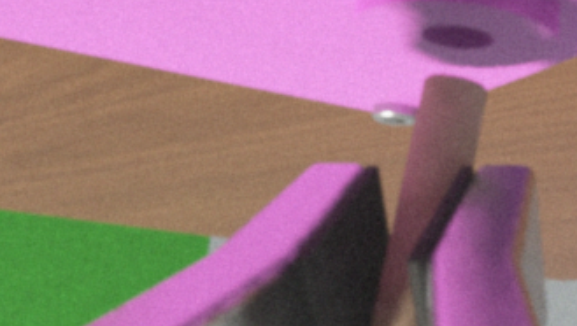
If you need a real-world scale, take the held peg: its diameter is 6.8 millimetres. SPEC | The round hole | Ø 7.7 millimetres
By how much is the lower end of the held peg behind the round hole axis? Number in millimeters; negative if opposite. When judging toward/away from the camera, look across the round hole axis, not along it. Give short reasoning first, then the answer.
Tip at (457, 82), round hole at (458, 37)
Gap along the axis ≈ 5.2 mm
Pushed straight in, it lands at (460, 37)
Its miss has a component of 0.6 px toward the viewer
Scale that way ≈ 2.98 px/mm
Offset = 0.6 / 2.98 = 0.2 mm
Final answer: -0.2

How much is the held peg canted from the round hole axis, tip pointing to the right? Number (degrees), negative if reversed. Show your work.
Tip at (457, 82)
20 mm back along its center line: (419, 267)
If it were straight, that would be at (442, 269)
The difference has a component of 23.9 px to the left
At about 10.16 px/mm, that's 23.9 / 10.16 = 2.4 mm
Its back end leans asin(2.4 / 20) = 7° that way, so its tip points to the right
Final answer: 7
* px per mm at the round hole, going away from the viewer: 3.0
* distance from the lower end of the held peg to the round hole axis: 0.3 mm
